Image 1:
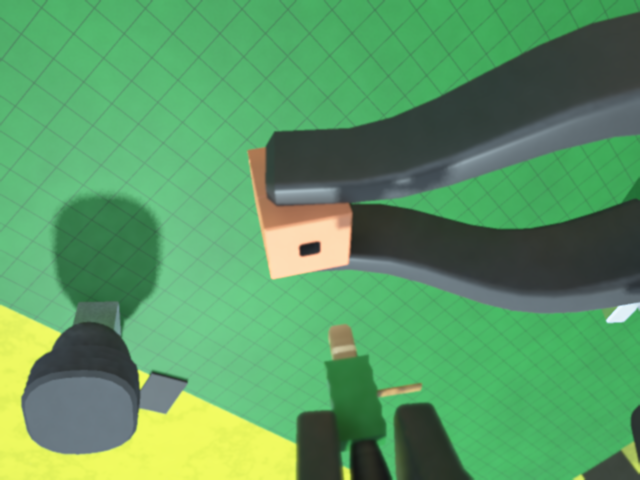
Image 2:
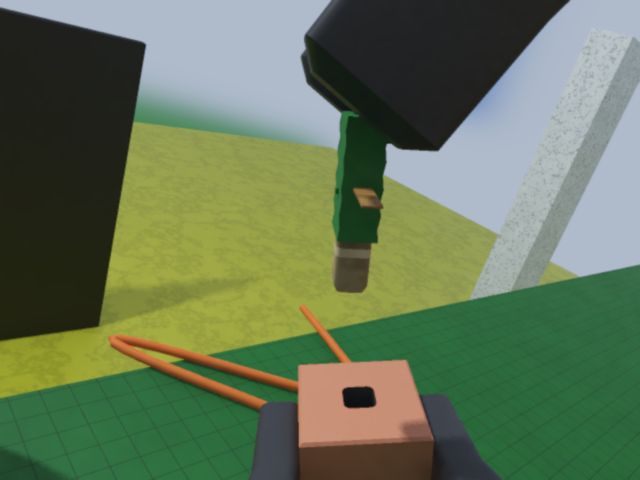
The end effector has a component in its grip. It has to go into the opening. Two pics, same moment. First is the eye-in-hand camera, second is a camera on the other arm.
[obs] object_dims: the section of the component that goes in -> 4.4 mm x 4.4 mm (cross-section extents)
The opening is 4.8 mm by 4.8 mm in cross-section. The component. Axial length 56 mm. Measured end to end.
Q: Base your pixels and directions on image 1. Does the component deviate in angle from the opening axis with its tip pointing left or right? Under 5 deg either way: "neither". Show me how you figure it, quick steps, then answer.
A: Tip at (338, 330)
20 mm back along its center line: (360, 430)
If it were straight, that would be at (367, 432)
The difference has a component of 6.6 px left
At about 5.92 px/mm, that's 6.6 / 5.92 = 1.1 mm
Its rear end leans asin(1.1 / 20) = 3° that way, so its tip points right
Answer: neither

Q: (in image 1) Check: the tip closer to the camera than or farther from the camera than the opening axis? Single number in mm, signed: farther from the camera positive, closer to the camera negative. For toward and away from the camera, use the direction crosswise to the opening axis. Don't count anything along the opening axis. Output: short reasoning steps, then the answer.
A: Image 1: tip at (338, 330), opening at (309, 249)
Image 2: tip at (348, 287), opening at (359, 397)
Let g be the gap along the axis, d the offset away from image 1's camera, and s the offset to the right in image 1
s ≈ 1.3 mm
In image 1 it looks 16.6 mm out along the axis: 0.81 g + 0.58 d = 16.6
In image 2 it looks -1.4 mm across the axis (right is positive): -0.97 d + 0.25 s = -1.4
Solving: g = 19.2 mm, d = 1.8 mm
Answer: 1.8

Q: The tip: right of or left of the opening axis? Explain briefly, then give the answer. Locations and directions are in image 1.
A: Tip at (338, 330), opening at (309, 249)
Gap along the axis ≈ 19.1 mm
Pushed straight in, it lands at (317, 252)
Its miss has a component of 6.0 px right
Scale that way ≈ 4.68 px/mm
Offset = 6.0 / 4.68 = 1.3 mm
Answer: right
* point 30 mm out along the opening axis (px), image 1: (346, 381)
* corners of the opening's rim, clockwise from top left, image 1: (298, 244), (321, 240), (321, 253), (299, 257)
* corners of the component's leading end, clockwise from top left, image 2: (334, 281), (360, 282), (363, 293), (336, 292)
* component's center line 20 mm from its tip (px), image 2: (362, 132)
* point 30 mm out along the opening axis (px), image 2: (359, 203)
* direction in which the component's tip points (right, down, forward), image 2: [-0.07, 0.95, 0.31]
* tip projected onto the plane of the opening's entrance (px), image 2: (349, 404)

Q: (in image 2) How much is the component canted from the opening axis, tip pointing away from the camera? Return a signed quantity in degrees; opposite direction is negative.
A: -5

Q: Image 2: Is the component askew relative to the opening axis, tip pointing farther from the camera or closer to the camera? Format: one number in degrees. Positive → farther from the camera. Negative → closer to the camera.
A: -5

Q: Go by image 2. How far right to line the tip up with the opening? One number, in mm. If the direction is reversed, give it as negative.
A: 1.4

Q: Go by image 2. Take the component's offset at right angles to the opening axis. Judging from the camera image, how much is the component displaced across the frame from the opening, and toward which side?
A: 1.4 mm toward the left
